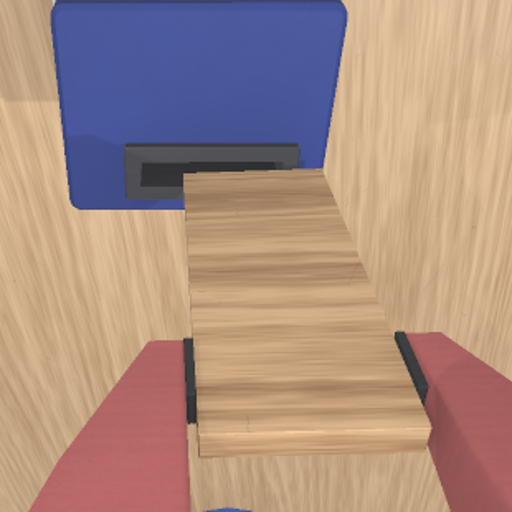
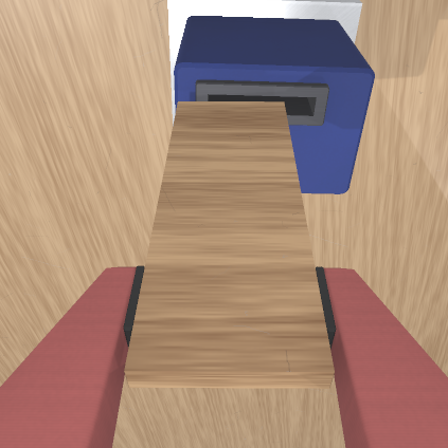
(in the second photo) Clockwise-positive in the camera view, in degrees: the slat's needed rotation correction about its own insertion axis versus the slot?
2°

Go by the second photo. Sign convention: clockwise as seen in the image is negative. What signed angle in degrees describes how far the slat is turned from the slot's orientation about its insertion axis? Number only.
2

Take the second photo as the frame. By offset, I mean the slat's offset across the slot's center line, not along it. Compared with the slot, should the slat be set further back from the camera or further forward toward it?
Further back

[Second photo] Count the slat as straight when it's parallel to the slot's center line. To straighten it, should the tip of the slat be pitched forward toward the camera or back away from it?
The tip should be pitched back away from the camera.

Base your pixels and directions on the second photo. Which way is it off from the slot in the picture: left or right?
Left

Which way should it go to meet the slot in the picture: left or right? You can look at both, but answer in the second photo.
Right
